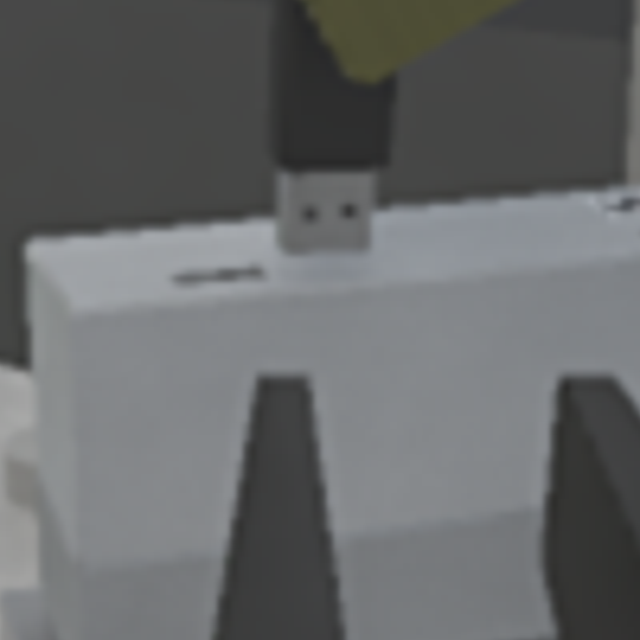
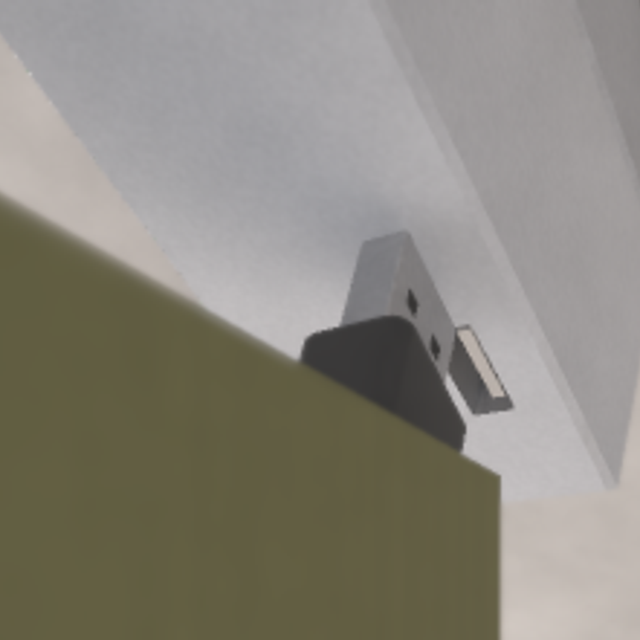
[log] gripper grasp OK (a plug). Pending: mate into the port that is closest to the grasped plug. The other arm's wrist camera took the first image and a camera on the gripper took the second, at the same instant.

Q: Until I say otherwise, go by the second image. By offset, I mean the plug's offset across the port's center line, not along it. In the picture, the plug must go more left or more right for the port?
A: More right

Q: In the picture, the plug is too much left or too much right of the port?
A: Too much left

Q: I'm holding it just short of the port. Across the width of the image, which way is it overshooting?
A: To the left.

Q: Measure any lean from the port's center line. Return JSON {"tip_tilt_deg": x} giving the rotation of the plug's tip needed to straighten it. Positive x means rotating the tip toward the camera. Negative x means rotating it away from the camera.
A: {"tip_tilt_deg": 4}

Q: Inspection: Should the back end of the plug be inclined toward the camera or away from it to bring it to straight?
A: The back end should be inclined 4° away from the camera.

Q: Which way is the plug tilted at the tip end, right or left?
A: Left

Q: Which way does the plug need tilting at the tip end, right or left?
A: Right

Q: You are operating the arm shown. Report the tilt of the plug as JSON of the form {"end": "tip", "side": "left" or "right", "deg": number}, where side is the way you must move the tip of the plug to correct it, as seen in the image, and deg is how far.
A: {"end": "tip", "side": "right", "deg": 3}

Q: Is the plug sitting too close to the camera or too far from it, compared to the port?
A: Too close

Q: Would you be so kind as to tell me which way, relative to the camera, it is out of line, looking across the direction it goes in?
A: Toward the camera
